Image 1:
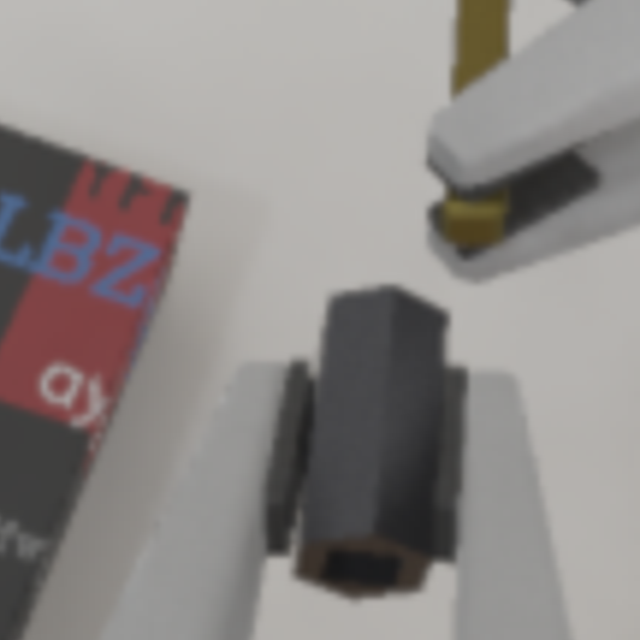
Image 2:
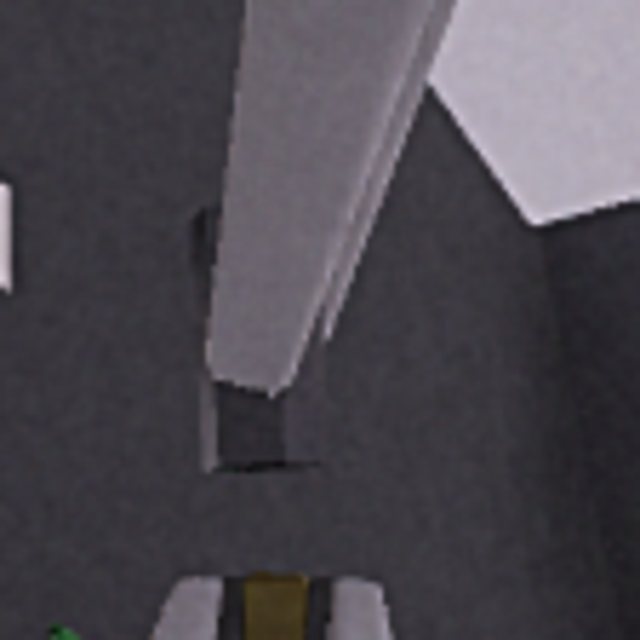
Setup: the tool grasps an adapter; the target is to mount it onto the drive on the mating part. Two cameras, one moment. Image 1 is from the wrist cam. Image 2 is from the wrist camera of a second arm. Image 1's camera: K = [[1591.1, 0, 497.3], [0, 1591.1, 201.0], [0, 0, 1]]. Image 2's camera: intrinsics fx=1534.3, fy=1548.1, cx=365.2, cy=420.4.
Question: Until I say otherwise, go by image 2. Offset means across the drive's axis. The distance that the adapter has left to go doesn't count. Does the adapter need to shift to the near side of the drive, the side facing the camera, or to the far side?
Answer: near
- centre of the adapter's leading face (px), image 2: x=266, y=468
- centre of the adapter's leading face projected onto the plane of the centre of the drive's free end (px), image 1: x=391, y=240
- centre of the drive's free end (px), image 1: x=473, y=230
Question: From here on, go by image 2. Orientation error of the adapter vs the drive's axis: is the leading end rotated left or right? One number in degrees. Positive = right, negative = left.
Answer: 4
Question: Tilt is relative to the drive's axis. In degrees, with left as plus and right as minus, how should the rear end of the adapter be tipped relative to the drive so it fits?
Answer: -4°
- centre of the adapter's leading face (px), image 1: x=384, y=320
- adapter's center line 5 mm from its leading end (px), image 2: x=264, y=419
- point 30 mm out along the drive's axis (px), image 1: x=461, y=481
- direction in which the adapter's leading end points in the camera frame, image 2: [0.06, 0.99, -0.08]
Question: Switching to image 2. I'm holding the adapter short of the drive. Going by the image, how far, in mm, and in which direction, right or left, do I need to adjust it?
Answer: 1.3 mm, right
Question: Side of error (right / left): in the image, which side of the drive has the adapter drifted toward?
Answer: Left
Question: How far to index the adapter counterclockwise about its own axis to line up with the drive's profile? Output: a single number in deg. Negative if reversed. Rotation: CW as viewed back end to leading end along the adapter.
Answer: 10
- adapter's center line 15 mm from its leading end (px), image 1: x=372, y=454
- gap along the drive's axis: 10.5 mm
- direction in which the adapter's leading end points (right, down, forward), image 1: [0.03, -0.78, 0.62]
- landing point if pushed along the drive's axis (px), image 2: x=264, y=571
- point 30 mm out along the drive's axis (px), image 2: x=283, y=265
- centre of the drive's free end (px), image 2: x=277, y=572
